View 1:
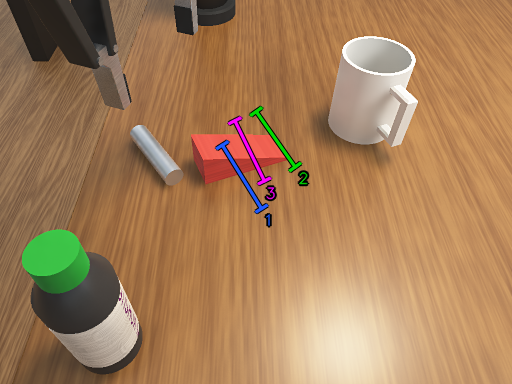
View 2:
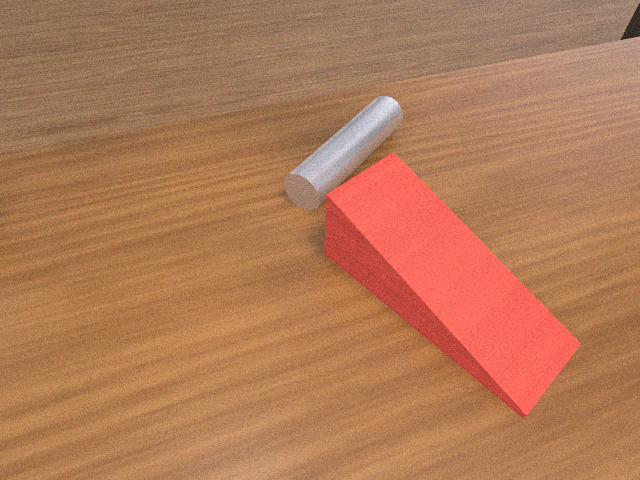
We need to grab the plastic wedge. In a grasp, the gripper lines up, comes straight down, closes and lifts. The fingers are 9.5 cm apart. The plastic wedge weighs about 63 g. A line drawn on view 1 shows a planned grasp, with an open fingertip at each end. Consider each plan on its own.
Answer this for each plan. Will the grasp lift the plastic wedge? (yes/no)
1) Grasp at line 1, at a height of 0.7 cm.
yes
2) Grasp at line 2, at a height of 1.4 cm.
no
